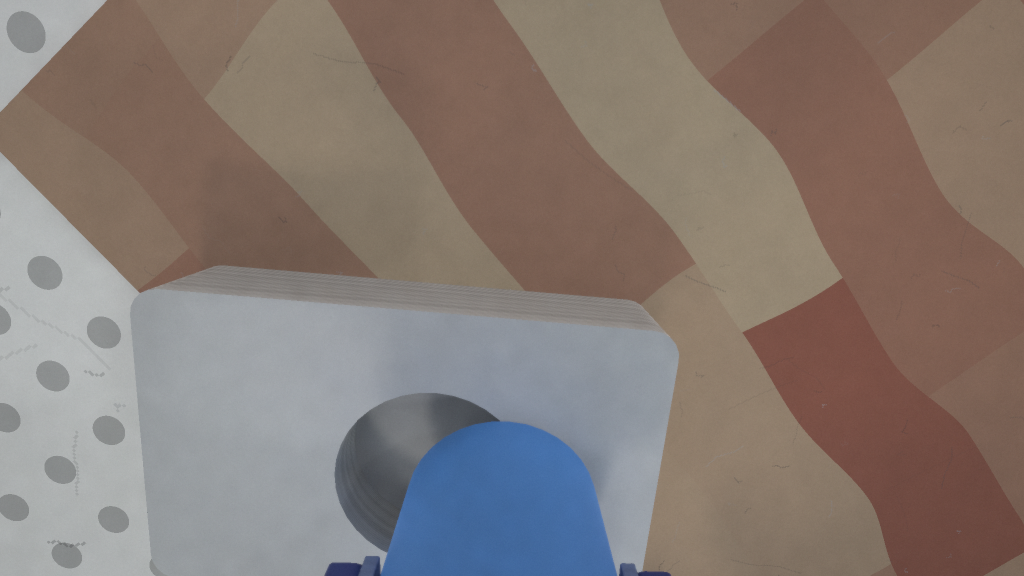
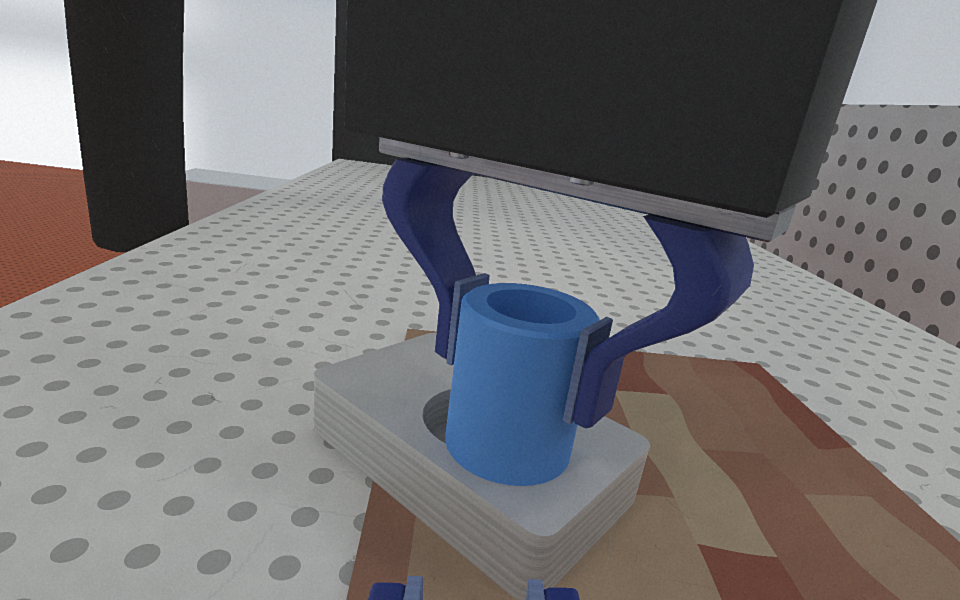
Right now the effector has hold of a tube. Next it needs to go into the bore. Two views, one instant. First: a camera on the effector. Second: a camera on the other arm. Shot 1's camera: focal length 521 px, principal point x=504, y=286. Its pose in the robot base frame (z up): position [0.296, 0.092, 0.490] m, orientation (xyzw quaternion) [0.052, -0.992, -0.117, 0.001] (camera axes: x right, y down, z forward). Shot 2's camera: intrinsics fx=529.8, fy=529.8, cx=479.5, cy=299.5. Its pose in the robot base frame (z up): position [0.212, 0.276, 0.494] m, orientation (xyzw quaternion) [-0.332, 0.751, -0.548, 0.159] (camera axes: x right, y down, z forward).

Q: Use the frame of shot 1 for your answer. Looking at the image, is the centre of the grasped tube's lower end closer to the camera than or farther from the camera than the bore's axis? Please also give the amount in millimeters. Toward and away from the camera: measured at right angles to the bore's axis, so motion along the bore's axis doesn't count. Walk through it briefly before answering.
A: Shot 1: leading end at x=501, y=508, bore at x=431, y=482
Shot 2: leading end at x=507, y=442, bore at x=481, y=417
Let g be the gap along the axis, d the offset away from shot 1's camera, and s the offset to the right in shot 1
s ≈ 14.9 mm
In shot 1 it looks 1.8 mm out along the axis: 0.57 g + 0.81 d - 0.09 s = 1.8
In shot 2 it looks -6.3 mm out along the axis: 0.84 g - 0.42 d - 0.34 s = -6.3
Solving: g = 0.3 mm, d = 3.6 mm
Answer: Farther, 3.6 mm
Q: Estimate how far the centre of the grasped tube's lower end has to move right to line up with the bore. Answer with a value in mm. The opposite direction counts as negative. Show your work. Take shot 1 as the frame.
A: Leading end at x=501, y=508, bore at x=431, y=482
Gap along the axis ≈ 0.4 mm
Pushed straight in, it lands at x=501, y=506
Its miss has a component of 73.0 px right
Scale that way ≈ 4.91 px/mm
Offset = 73.0 / 4.91 = 14.9 mm
Answer: -14.9
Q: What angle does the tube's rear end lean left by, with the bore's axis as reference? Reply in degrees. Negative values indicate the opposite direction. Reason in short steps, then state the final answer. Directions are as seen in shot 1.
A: Leading end at x=501, y=508
10 mm back along its center line: x=500, y=542
If it were straight, that would be at x=500, y=542
The difference has a component of 0.0 px right
At about 5.39 px/mm, that's 0.0 / 5.39 = 0.0 mm
Its rear end leans asin(0.0 / 10) = 0° that way
Answer: 0
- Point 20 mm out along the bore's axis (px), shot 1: x=413, y=554
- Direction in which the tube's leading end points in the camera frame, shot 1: [0.01, -0.23, 0.97]
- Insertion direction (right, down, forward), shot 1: [0.01, -0.23, 0.97]
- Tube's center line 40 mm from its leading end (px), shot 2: x=528, y=324
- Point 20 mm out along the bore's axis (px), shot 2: x=489, y=364
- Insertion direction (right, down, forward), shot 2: [-0.12, 0.93, 0.35]
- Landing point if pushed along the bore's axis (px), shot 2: x=507, y=443
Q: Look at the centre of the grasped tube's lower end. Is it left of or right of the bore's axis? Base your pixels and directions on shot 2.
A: Right
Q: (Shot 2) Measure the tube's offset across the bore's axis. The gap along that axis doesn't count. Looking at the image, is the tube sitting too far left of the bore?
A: No
